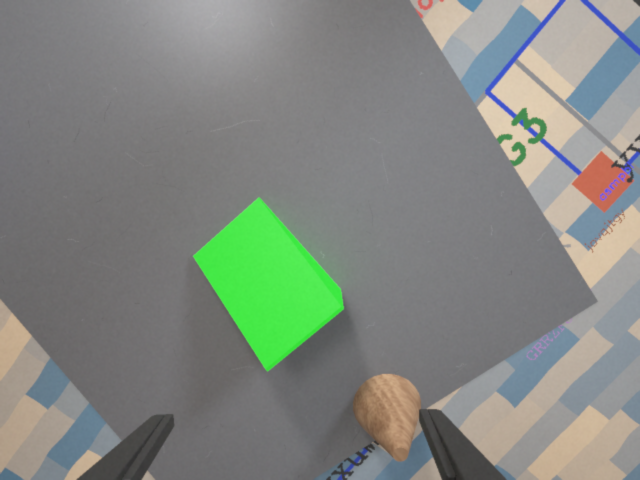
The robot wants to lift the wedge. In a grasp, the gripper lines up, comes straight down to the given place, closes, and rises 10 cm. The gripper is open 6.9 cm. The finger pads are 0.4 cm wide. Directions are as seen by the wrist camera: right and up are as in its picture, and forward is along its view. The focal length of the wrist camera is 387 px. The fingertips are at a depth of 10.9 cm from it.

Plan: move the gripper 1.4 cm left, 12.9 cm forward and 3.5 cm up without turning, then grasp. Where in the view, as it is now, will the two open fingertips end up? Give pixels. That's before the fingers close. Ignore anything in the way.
[229, 266] and [341, 263]

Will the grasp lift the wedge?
No.

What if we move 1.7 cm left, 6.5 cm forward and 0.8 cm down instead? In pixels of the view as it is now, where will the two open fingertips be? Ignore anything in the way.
[189, 369] and [342, 366]
